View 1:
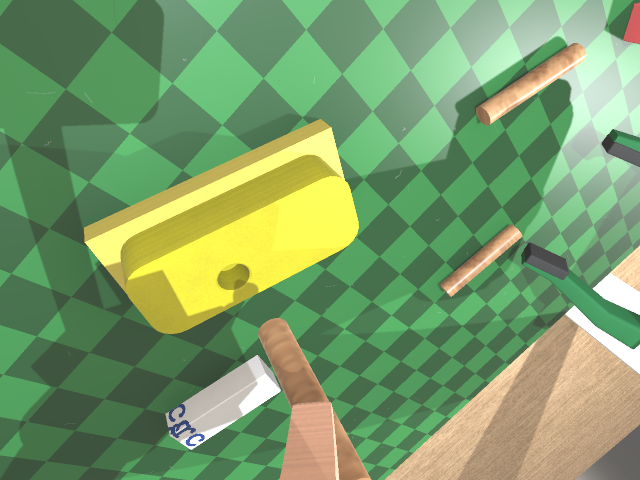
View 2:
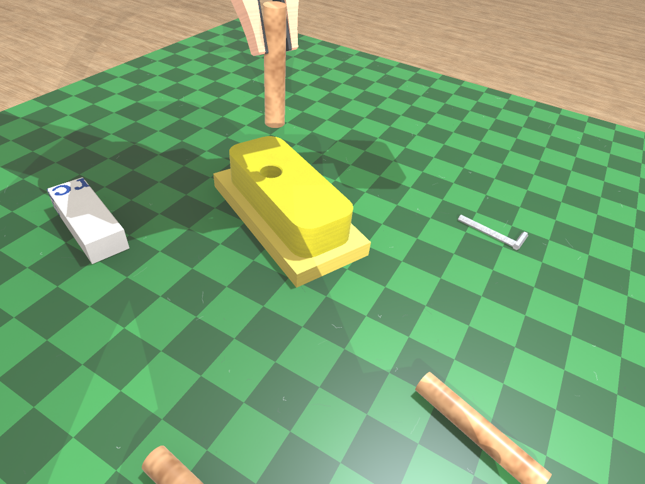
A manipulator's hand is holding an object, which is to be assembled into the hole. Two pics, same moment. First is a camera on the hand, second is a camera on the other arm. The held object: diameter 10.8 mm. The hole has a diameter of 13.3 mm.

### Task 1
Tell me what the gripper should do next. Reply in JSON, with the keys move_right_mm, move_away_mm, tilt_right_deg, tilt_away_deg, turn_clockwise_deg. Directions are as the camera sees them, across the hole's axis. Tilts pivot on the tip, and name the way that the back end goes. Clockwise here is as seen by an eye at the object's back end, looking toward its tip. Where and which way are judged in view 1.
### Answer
{"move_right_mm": -4.6, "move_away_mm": 0.3, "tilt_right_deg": 0, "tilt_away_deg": 0, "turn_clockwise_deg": 0}
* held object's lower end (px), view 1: [272, 329]
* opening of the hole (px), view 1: [234, 278]
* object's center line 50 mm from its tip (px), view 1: [335, 456]
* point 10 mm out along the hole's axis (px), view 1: [241, 293]
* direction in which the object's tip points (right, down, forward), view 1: [-0.41, -0.53, 0.74]
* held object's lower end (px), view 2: [274, 123]
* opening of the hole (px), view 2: [270, 170]
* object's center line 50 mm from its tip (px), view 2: [274, 27]
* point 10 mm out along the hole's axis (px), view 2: [270, 156]
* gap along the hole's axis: 34.2 mm
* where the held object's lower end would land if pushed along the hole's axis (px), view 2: [274, 174]
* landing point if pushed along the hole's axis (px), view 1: [244, 272]
